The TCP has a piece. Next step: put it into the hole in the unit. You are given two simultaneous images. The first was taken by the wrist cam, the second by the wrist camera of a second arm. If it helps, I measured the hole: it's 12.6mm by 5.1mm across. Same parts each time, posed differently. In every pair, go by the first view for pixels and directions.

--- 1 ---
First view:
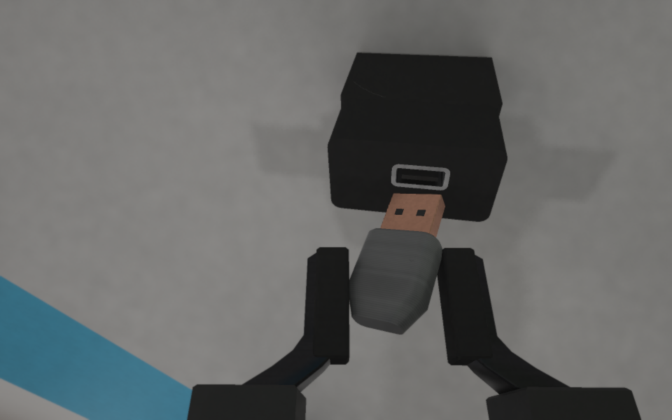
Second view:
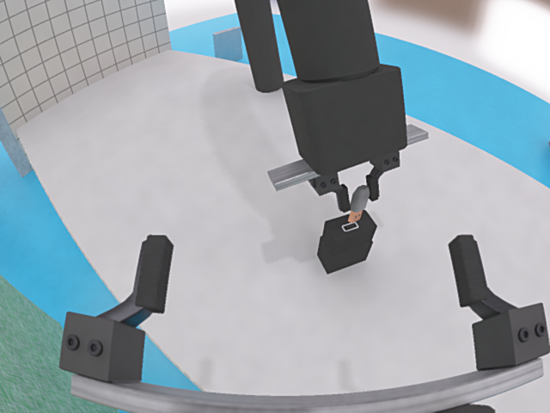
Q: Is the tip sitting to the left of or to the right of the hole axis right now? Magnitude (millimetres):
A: right, 0.1 mm
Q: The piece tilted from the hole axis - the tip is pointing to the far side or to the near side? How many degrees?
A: near side, 12°
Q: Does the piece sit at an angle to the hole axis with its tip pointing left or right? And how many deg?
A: right, 12°
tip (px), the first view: (418, 199)
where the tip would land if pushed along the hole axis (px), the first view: (420, 170)
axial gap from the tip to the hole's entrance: 11.5 mm

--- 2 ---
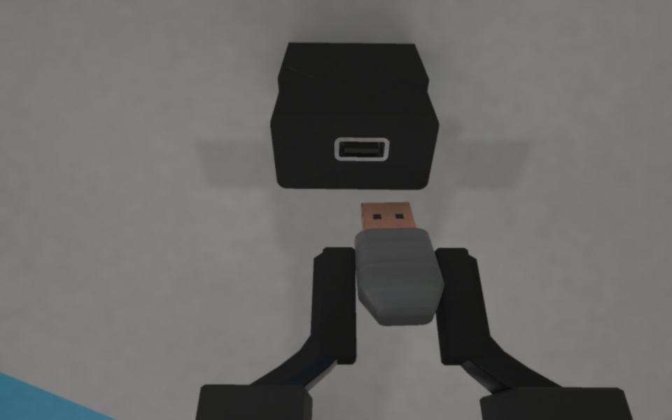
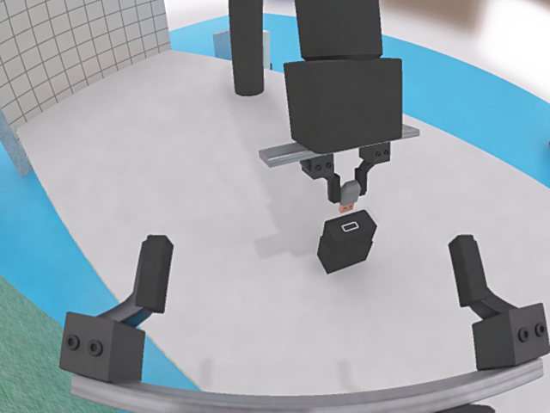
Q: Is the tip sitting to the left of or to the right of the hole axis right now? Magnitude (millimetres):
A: right, 4.5 mm
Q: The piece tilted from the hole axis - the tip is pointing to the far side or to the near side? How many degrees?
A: far side, 2°
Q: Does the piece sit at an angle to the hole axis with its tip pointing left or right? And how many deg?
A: left, 2°
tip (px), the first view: (384, 208)
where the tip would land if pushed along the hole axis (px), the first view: (379, 166)
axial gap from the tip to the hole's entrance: 18.6 mm

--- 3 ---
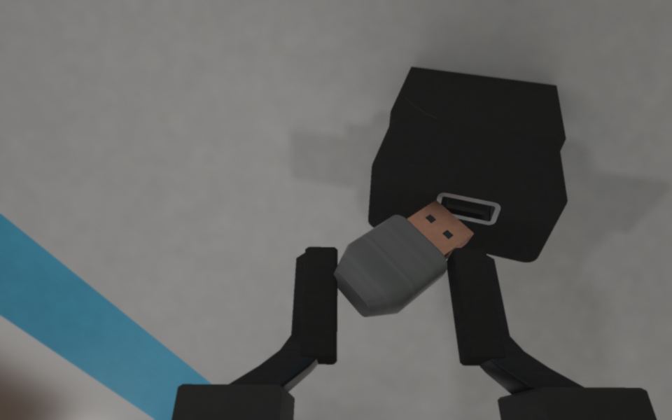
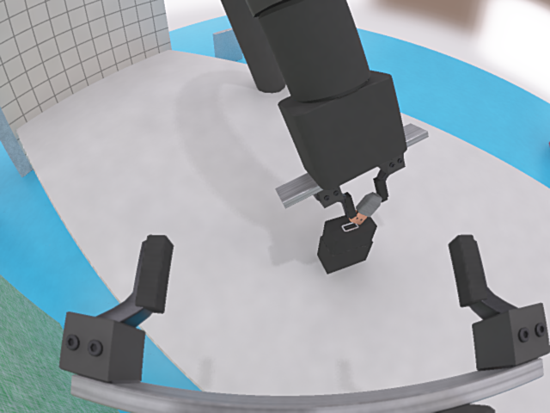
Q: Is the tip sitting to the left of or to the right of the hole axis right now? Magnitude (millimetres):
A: left, 3.1 mm
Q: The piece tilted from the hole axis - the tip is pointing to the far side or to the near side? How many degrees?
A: far side, 4°
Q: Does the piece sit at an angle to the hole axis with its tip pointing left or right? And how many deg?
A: right, 31°
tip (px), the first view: (451, 220)
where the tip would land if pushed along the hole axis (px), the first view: (453, 205)
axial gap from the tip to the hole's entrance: 5.7 mm

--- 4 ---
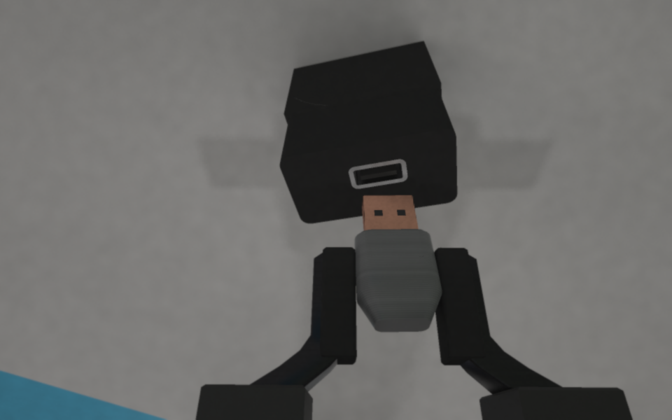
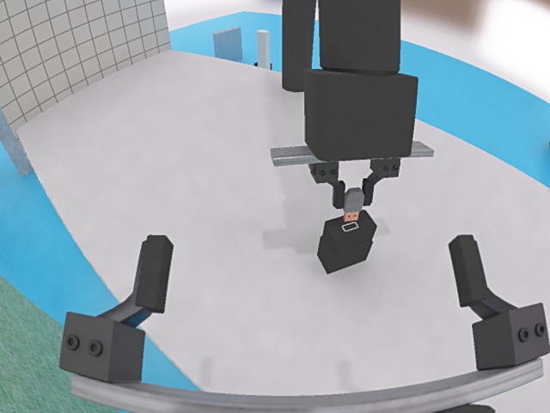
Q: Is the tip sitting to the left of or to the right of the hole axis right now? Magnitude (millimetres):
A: right, 1.4 mm
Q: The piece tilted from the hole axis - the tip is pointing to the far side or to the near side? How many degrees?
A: near side, 6°
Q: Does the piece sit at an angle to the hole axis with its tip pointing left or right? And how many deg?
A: 0°
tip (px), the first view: (386, 201)
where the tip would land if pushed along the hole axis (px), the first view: (383, 176)
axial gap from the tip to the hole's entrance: 9.8 mm

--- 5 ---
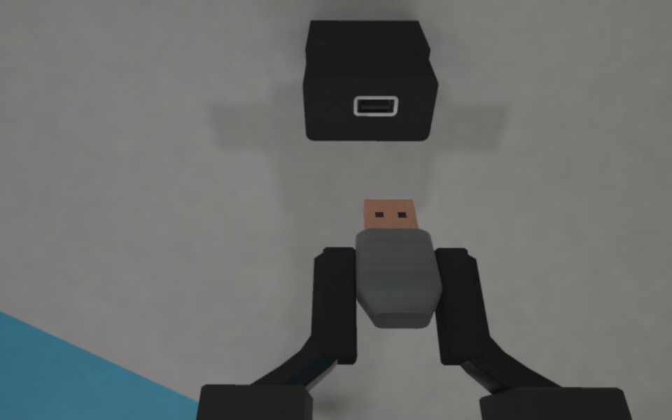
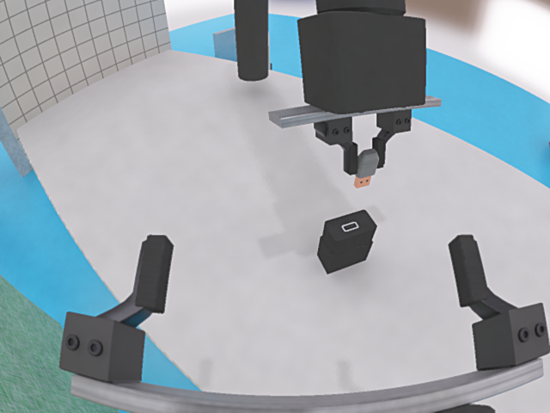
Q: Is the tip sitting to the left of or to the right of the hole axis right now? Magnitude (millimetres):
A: 0.0 mm
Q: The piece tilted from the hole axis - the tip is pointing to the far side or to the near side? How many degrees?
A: 0°
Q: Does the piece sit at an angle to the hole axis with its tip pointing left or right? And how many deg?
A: 0°
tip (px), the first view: (387, 205)
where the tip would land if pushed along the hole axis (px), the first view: (375, 106)
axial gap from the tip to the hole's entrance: 50.4 mm
